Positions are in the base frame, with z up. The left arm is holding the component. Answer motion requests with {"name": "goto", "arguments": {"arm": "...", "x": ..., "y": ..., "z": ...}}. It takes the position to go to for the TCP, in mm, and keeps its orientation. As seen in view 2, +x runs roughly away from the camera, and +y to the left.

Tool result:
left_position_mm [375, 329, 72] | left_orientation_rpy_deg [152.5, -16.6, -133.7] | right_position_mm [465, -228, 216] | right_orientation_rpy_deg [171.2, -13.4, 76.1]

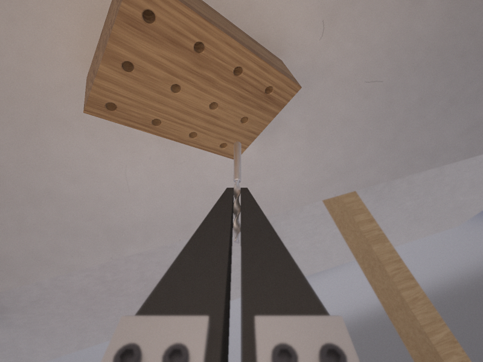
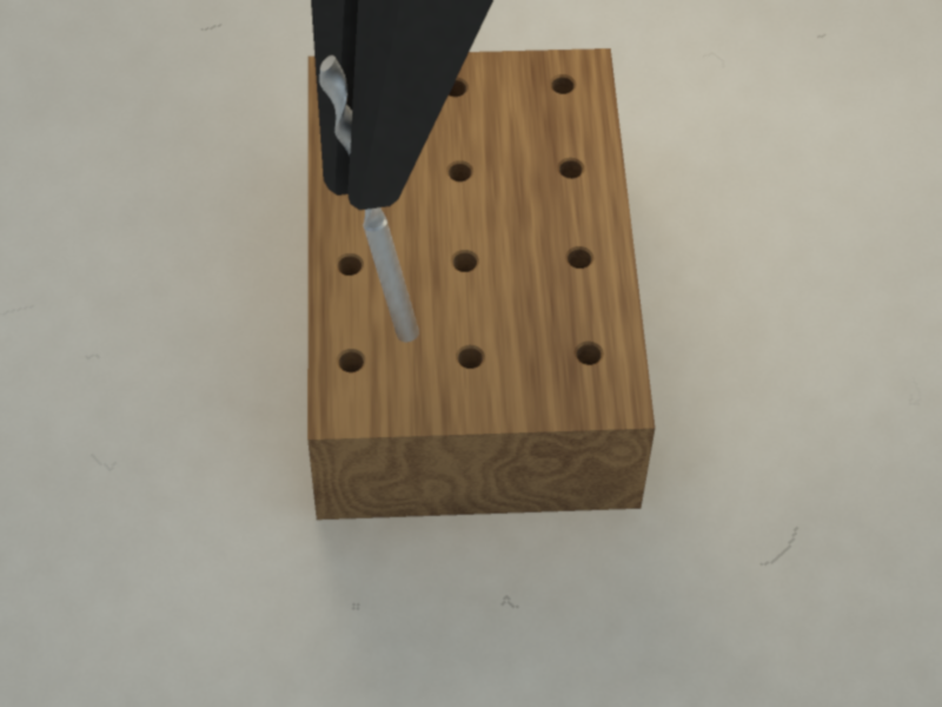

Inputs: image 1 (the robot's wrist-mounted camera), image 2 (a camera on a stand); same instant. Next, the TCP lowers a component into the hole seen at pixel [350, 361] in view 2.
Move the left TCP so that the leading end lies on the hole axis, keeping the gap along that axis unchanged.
{"name": "goto", "arguments": {"arm": "left", "x": 374, "y": 340, "z": 72}}
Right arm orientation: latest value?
[171.2, -13.4, 76.1]
